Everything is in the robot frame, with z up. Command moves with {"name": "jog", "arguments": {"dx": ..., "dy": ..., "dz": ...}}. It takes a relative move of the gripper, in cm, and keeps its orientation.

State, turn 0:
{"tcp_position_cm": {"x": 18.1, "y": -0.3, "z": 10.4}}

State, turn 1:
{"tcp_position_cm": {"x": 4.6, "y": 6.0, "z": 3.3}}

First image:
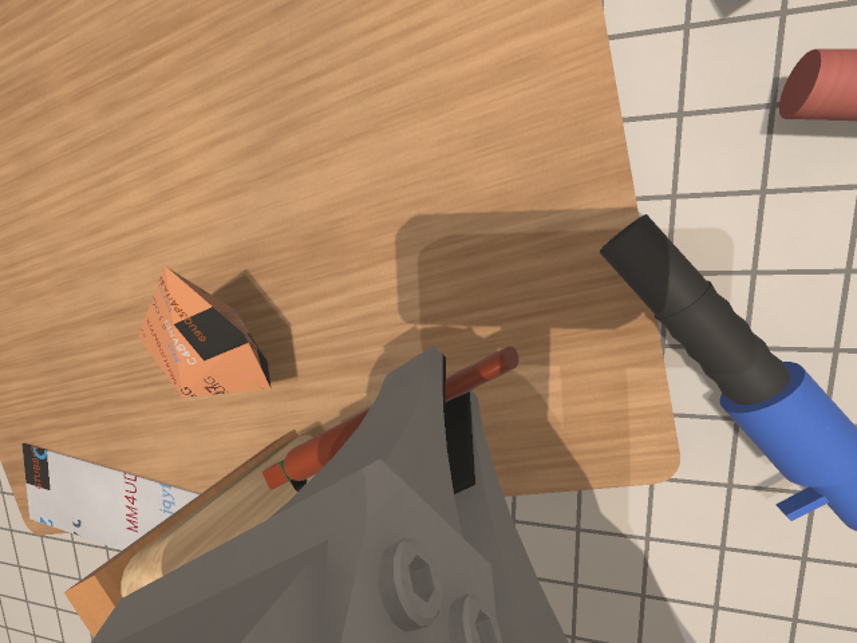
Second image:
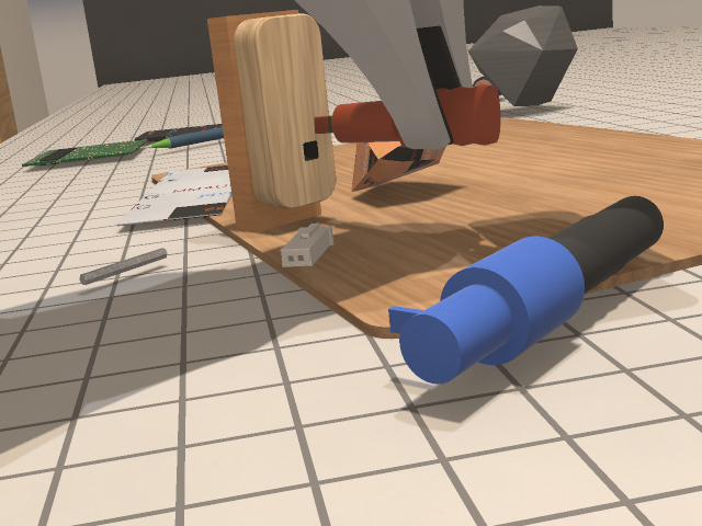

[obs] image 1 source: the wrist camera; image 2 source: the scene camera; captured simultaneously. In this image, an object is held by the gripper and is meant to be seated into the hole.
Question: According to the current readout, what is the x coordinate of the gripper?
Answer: 4.6 cm
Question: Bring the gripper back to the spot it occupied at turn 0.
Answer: {"name": "jog", "arguments": {"dx": 13.5, "dy": -6.3, "dz": 7.1}}
